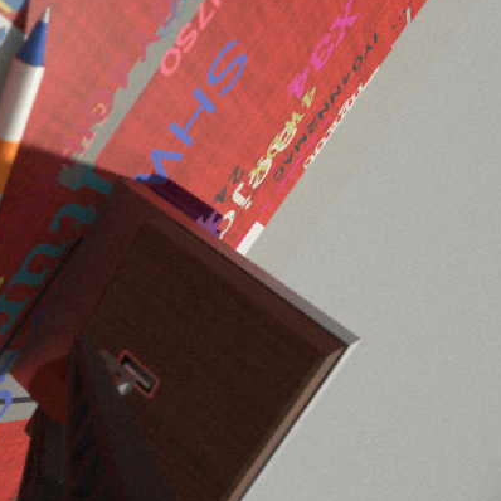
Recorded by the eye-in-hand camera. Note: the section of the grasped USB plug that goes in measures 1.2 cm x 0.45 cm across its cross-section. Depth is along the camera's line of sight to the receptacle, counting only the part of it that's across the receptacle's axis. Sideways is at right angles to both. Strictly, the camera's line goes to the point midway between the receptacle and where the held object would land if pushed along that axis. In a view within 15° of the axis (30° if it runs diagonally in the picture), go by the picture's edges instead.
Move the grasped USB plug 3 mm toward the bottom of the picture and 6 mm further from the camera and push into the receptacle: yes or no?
Yes. It's already straight, so go ahead.
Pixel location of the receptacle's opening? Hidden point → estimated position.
[136, 373]
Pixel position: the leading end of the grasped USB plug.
[117, 370]
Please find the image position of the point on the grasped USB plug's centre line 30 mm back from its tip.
[53, 393]
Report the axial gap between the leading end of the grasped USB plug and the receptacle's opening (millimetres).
19 mm
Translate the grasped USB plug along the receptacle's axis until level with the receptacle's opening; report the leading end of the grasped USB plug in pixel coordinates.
[150, 359]
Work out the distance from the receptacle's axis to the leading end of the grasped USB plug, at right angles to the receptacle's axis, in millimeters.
6 mm
